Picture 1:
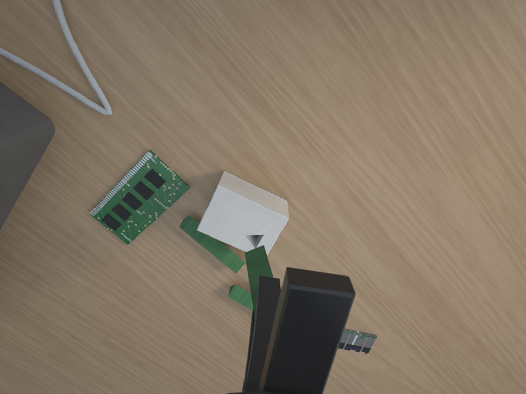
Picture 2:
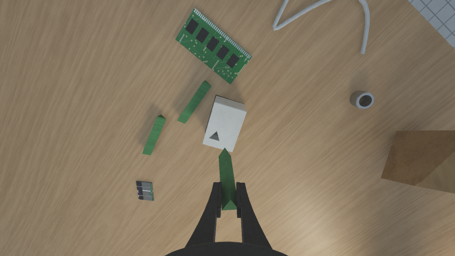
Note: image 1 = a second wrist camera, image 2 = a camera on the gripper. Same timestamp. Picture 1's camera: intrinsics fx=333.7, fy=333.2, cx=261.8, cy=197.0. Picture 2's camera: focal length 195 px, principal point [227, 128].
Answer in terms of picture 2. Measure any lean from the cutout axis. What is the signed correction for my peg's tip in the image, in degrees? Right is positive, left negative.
6°
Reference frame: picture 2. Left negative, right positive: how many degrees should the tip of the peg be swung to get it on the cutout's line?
6°
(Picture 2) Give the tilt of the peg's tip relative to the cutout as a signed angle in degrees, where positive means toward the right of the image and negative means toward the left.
-6°
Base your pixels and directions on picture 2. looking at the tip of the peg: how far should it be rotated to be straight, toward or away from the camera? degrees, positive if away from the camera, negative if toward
+8°
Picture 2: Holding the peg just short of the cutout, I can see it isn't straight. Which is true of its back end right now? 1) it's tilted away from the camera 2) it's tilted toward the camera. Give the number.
1
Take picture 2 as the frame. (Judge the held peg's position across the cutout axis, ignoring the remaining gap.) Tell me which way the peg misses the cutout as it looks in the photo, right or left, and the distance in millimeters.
Right, 11 millimeters
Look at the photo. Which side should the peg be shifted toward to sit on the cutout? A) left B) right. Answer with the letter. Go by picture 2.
A
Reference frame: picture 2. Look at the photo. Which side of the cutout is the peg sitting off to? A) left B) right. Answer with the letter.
B
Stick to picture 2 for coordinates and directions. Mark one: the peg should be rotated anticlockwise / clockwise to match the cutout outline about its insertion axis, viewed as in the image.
clockwise
